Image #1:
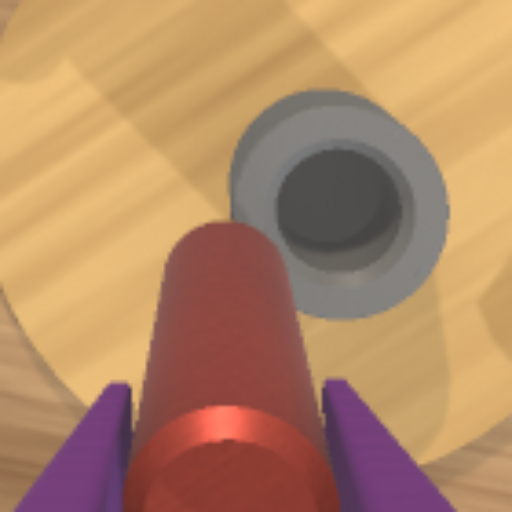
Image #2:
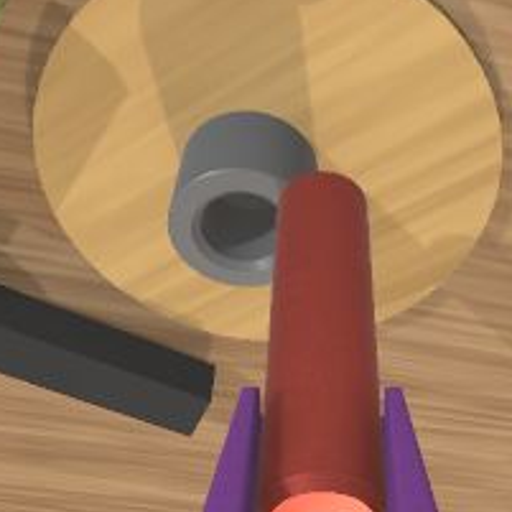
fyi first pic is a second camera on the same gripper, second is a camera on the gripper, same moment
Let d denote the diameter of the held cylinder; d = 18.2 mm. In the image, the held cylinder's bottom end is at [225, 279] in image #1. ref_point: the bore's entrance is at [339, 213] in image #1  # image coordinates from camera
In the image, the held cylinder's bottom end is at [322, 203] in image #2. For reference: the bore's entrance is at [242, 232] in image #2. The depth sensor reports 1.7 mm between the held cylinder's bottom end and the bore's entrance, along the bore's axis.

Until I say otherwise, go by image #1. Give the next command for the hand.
Move the held cylinder 16.7 mm right and 9.5 mm up in the image. Then guide it straight in.
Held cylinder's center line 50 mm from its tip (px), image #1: [228, 414]
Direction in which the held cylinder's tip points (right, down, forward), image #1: [0.07, -0.02, 1.00]
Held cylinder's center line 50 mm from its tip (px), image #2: [322, 393]
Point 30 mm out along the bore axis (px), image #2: [230, 333]
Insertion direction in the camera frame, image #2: [0.00, -0.71, 0.70]
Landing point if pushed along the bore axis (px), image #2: [322, 198]
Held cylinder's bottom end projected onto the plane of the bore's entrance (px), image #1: [225, 276]
